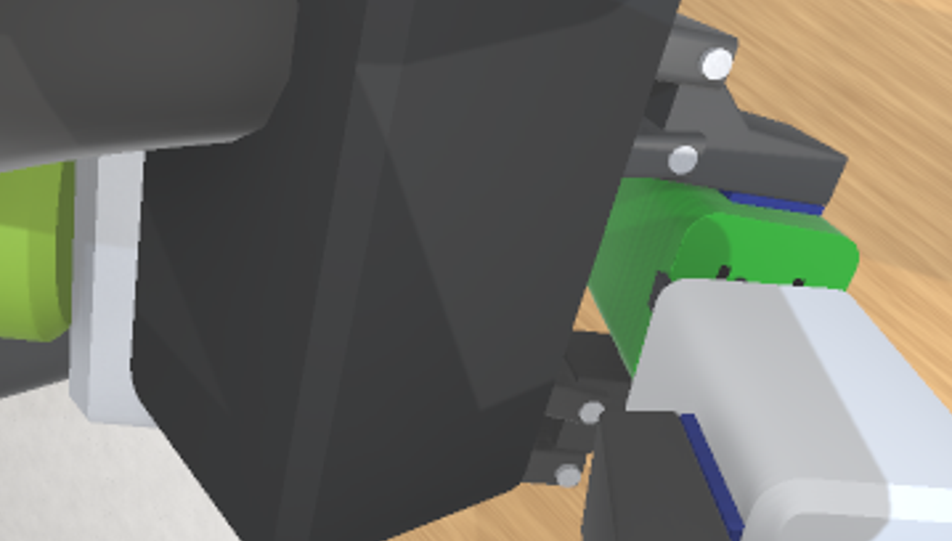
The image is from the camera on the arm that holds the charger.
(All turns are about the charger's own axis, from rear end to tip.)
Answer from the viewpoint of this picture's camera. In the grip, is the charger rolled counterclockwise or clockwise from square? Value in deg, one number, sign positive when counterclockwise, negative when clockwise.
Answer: -5

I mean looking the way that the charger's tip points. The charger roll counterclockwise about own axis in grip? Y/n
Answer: No
